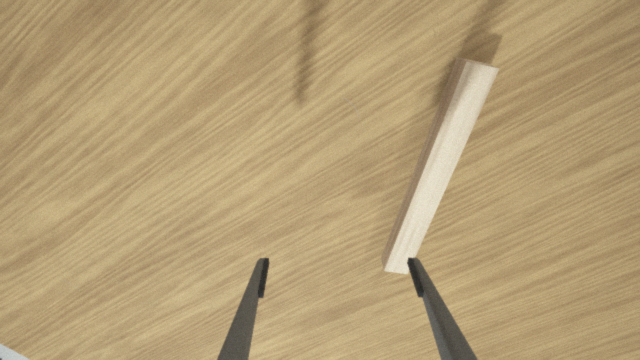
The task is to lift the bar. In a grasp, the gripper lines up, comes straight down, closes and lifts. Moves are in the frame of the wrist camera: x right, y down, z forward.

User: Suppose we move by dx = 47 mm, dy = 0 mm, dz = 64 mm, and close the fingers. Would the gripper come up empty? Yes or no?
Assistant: No

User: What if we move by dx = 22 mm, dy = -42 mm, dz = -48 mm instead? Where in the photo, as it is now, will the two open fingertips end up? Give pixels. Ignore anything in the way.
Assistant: (310, 174) and (506, 174)
